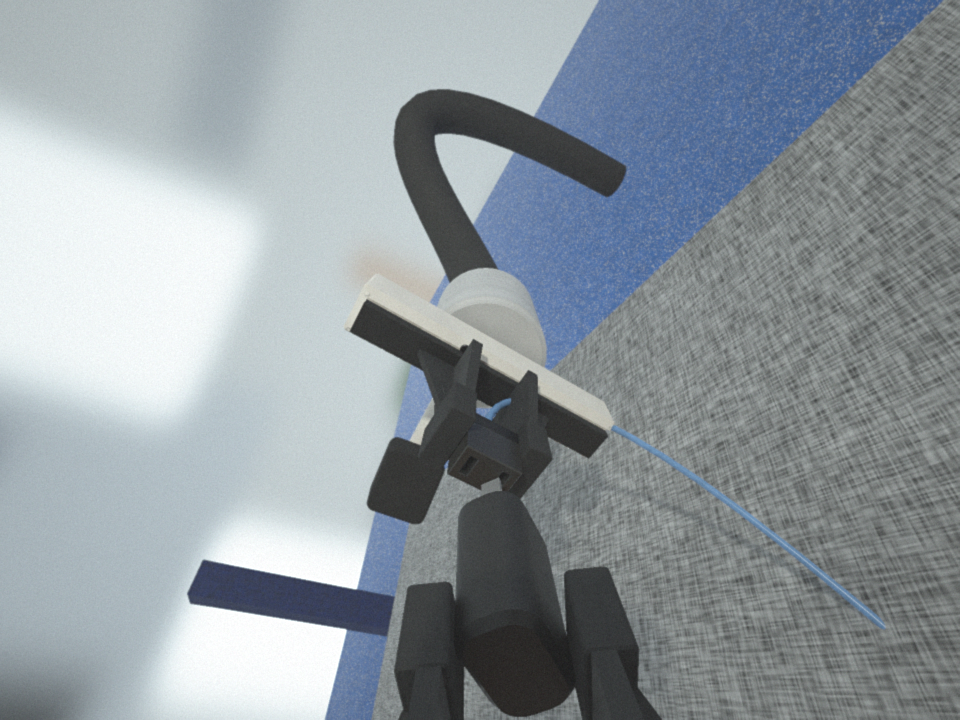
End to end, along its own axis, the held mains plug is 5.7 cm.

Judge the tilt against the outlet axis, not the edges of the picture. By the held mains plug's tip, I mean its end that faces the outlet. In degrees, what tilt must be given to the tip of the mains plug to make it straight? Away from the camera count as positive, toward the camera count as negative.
-4°

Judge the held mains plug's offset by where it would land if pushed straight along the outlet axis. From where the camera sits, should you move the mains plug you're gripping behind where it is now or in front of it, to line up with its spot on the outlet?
In front

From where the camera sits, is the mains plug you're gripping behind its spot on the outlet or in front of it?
Behind

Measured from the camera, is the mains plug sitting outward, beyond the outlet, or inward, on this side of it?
Outward

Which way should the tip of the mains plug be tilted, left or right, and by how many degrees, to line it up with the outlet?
Right, 2 degrees

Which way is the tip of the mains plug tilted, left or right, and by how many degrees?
Left, 2 degrees

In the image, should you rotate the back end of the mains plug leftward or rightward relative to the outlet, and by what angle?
Leftward, 2°

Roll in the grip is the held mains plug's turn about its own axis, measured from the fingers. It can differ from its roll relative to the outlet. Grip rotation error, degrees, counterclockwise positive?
+20°

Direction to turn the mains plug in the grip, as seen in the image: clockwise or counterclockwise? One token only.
clockwise

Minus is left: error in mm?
5 mm

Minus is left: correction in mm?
-5 mm

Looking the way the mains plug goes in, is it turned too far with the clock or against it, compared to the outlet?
With it
